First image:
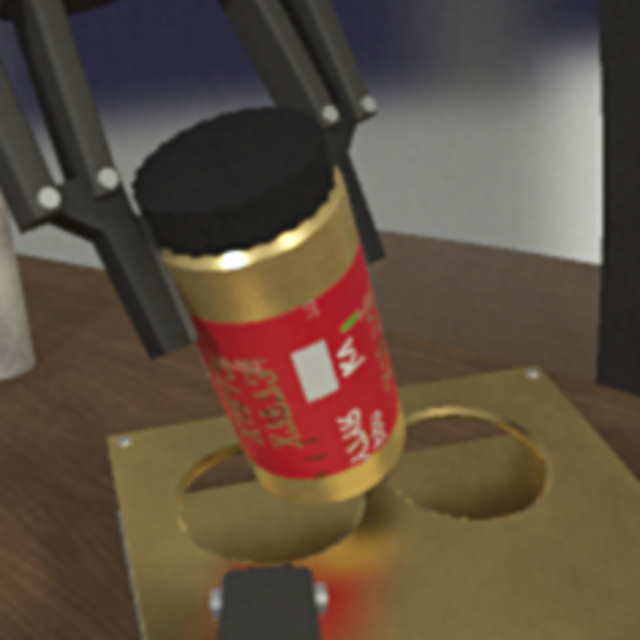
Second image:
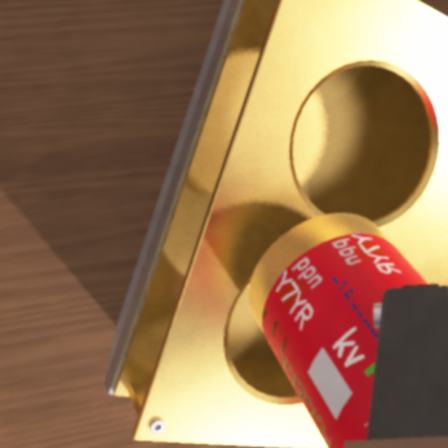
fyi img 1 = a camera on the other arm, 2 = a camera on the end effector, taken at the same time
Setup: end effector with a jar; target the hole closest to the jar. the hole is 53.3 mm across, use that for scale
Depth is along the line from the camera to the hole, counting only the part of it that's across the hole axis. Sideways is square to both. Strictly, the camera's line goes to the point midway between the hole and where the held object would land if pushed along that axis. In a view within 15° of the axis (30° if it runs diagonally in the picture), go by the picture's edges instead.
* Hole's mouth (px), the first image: (269, 496)
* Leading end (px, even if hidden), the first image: (328, 444)
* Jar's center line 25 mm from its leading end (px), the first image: (308, 387)
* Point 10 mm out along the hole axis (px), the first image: (268, 470)
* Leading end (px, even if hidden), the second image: (318, 273)
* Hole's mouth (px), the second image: (306, 327)
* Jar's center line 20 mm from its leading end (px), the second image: (346, 312)
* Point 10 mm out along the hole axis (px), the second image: (319, 338)
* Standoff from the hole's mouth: 9.5 mm
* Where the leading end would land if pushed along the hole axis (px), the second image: (306, 265)
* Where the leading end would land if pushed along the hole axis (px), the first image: (327, 468)
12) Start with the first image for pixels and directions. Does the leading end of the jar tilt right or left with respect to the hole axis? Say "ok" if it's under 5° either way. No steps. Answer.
Right
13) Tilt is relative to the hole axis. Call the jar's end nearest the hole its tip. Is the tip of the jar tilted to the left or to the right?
The tip is tilted to the right.
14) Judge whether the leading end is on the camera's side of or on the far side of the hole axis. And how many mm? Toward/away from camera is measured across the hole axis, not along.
13.2 mm to the far side
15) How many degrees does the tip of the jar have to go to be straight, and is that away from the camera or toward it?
11°, toward the camera
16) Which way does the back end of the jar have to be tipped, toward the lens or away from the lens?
Away from the lens
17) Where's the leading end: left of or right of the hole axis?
Right
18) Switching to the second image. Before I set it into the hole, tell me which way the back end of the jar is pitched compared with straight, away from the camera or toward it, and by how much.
Away from the camera by 13°
